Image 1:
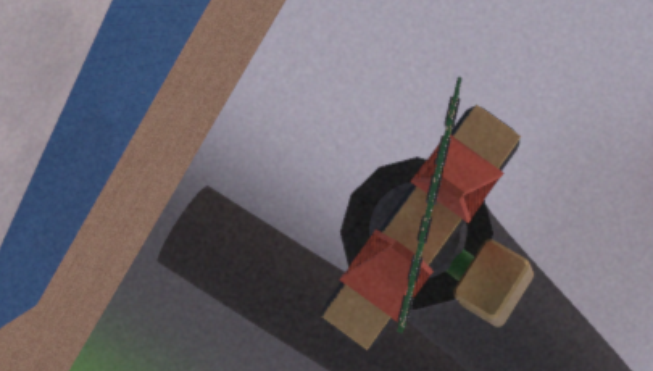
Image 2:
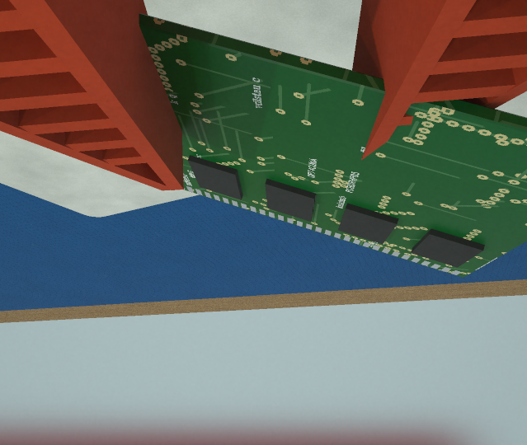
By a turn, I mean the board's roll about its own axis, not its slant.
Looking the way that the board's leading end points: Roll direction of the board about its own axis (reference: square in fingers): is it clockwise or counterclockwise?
clockwise

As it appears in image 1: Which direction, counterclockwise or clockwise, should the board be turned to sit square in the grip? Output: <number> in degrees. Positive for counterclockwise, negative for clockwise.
-23

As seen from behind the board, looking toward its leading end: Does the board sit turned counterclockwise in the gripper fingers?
no

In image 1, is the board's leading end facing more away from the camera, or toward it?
toward
